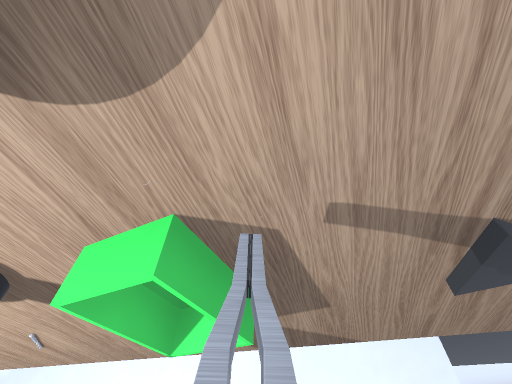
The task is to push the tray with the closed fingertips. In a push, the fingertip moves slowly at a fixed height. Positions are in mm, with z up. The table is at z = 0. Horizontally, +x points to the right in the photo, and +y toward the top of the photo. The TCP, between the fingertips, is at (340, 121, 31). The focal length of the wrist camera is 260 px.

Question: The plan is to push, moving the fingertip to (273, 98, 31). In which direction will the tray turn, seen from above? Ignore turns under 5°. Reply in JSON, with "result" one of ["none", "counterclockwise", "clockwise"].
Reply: {"result": "counterclockwise"}

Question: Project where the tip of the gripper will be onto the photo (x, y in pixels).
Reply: (136, 266)

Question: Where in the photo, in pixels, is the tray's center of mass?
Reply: (173, 290)
